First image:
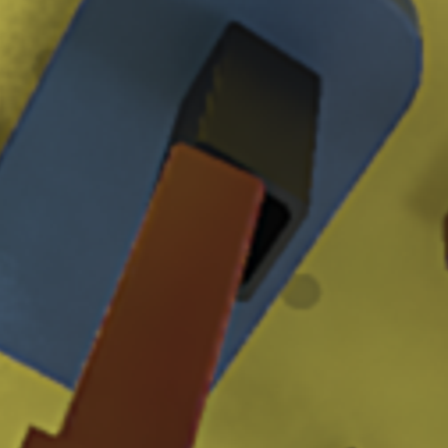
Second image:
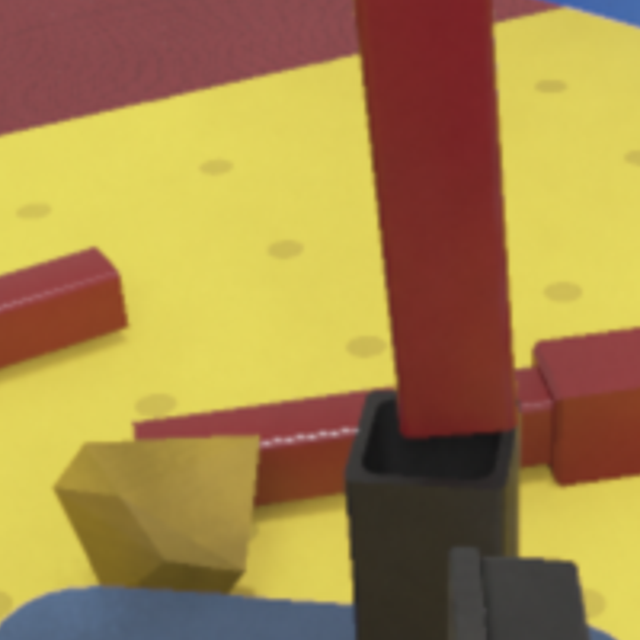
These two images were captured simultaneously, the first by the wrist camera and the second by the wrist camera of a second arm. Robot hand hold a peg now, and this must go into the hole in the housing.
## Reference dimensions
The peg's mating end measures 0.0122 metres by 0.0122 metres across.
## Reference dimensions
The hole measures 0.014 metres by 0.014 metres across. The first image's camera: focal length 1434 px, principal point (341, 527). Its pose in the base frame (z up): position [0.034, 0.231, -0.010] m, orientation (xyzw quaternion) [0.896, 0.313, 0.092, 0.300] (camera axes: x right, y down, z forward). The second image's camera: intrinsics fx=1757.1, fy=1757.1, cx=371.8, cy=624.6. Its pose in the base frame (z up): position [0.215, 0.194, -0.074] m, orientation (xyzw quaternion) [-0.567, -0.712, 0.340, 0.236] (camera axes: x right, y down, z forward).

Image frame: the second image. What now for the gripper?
Swing the peg's rear end 3 degrees right, pivoting on its leading end. Roll it 8 degrees clockwise, as seen from its rear end. Move the peg 3 mm left and 3 mm closer to the camera. Then guide it straight in.
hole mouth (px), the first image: (223, 224)
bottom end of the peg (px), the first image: (204, 202)
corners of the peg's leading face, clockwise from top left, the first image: (176, 140), (267, 183), (230, 261), (142, 222)
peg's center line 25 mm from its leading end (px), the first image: (170, 302)
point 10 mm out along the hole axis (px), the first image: (215, 259)
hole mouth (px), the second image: (433, 437)
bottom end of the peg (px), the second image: (458, 401)
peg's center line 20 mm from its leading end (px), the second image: (444, 229)
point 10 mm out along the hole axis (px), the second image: (431, 356)
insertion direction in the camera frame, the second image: [0.05, 0.75, 0.66]
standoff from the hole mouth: 2 mm
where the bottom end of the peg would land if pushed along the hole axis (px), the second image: (459, 418)
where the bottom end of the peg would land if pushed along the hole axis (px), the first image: (205, 196)
